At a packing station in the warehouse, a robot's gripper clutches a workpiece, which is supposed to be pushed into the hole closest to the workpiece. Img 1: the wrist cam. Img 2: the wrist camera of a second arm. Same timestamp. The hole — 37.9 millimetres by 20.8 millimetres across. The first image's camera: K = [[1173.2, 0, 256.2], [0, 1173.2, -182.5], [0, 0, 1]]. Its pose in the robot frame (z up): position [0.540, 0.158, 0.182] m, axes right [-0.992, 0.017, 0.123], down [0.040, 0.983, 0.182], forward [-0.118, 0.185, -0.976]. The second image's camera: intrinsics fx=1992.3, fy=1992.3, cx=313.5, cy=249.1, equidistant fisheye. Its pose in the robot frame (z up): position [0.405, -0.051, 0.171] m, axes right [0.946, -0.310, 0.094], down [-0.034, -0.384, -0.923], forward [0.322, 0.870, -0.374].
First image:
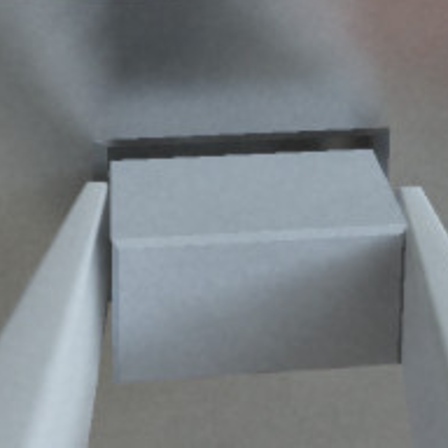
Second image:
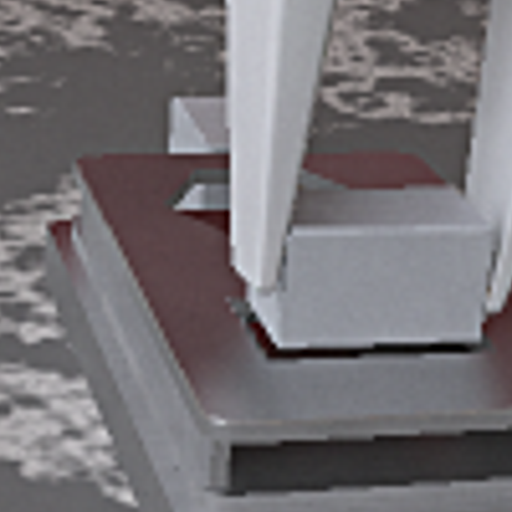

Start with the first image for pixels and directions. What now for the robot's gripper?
It's lined up and straight, so guide it straight in.
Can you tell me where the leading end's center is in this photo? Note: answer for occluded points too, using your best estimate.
(242, 216)
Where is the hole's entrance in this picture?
(242, 215)
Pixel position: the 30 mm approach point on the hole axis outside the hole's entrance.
(271, 346)
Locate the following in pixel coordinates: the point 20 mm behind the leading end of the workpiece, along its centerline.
(259, 298)
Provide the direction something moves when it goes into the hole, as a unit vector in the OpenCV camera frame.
[-0.12, -0.18, 0.98]
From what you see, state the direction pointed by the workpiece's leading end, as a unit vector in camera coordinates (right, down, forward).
[-0.12, -0.18, 0.98]
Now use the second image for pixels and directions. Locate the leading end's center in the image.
(362, 324)
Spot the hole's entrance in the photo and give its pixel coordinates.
(362, 325)
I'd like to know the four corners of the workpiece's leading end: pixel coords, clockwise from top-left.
(253, 306), (439, 300), (473, 342), (280, 350)
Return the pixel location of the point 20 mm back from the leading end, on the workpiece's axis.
(374, 218)
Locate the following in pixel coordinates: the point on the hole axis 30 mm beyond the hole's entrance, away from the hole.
(380, 164)
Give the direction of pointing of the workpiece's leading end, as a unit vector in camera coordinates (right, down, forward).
[-0.09, 0.92, 0.37]
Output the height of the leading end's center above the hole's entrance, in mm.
0.2 mm
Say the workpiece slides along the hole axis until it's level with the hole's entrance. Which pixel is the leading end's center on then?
(362, 325)
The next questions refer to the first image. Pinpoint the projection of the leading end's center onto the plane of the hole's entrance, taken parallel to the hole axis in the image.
(241, 215)
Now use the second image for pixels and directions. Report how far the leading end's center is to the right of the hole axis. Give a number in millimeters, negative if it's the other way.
0.1
